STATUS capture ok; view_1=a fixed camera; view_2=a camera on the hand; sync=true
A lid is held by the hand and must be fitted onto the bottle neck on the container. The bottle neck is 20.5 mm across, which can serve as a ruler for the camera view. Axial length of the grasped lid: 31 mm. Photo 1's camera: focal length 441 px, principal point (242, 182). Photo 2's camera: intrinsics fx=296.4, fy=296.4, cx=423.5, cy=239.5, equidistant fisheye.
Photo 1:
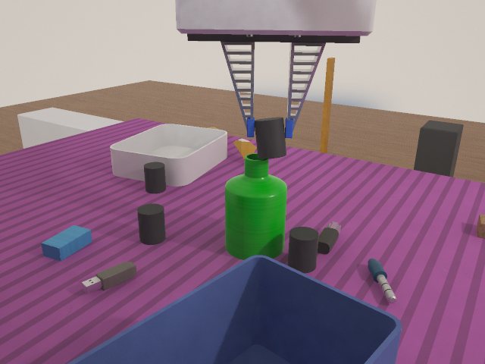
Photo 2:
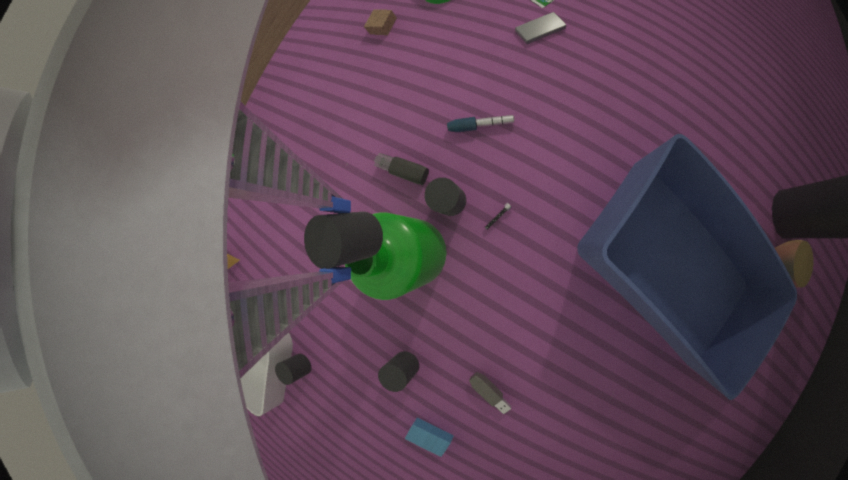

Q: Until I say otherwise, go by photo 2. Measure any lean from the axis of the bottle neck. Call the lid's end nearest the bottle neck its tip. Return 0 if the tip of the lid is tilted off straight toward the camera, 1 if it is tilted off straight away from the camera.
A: 0
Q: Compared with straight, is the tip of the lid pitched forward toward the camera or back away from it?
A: The tip is pitched forward toward the camera.
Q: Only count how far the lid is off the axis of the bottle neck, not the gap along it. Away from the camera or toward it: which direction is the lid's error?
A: Toward the camera.
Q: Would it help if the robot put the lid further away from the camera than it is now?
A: Yes
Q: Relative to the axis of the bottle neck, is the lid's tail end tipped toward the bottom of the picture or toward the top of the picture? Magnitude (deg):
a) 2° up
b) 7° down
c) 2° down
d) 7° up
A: b
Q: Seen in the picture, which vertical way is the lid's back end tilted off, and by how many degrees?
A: Down, 7°
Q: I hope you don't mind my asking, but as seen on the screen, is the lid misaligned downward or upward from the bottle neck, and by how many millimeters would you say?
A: Upward, 12.6 mm
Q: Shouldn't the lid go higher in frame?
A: No
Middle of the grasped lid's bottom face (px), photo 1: (272, 156)
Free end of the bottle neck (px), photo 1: (256, 156)
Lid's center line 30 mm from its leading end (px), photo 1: (268, 120)
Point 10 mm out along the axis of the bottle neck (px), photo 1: (257, 145)
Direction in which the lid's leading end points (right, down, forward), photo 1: [0.11, 0.97, 0.21]
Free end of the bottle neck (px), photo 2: (359, 259)
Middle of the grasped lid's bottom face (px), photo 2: (364, 234)
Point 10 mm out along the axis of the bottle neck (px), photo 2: (349, 260)
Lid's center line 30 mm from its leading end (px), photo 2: (322, 242)
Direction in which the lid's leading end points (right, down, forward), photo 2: [0.45, -0.12, 0.88]
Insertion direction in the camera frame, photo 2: [0.30, 0.00, 0.95]
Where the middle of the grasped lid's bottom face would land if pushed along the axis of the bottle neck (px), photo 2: (366, 234)
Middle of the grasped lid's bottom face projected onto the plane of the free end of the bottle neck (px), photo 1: (272, 159)
